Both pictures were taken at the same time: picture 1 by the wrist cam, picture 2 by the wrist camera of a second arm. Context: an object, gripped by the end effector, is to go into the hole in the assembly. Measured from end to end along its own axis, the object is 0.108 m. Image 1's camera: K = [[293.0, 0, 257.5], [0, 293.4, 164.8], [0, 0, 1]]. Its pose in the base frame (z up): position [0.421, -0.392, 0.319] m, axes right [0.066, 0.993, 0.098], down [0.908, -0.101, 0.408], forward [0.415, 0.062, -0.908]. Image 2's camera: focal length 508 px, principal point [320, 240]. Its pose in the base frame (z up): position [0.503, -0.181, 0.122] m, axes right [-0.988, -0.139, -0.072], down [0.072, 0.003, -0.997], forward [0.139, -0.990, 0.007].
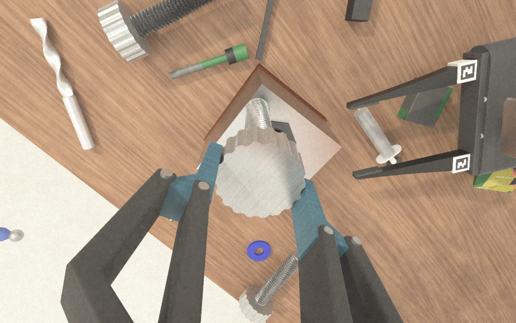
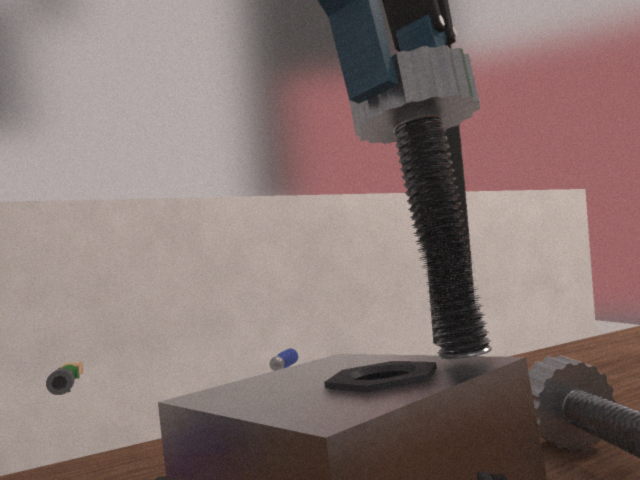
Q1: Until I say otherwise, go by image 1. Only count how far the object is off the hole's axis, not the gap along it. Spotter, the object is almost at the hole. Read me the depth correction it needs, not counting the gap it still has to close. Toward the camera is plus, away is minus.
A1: -31.7 mm
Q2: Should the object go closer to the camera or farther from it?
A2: Farther
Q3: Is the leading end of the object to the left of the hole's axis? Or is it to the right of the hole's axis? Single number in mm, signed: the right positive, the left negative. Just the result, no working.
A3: -9.5
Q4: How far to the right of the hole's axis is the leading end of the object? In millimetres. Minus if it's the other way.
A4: -9.5
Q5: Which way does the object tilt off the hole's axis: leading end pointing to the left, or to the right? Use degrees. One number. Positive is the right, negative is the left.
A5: 2
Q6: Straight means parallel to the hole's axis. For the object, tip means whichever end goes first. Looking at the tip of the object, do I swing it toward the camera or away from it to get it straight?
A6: Away
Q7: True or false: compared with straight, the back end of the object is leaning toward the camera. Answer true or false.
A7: false
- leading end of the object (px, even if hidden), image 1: [257, 108]
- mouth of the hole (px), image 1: [273, 141]
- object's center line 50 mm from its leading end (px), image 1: [258, 134]
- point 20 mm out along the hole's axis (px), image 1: [275, 151]
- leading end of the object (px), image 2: [465, 354]
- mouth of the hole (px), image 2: [381, 371]
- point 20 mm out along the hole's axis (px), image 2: [372, 314]
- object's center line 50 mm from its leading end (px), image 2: [437, 221]
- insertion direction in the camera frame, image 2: [0.14, 0.99, -0.09]
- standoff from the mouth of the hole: 0.6 mm
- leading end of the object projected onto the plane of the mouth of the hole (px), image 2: [465, 355]
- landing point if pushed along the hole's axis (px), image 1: [257, 108]
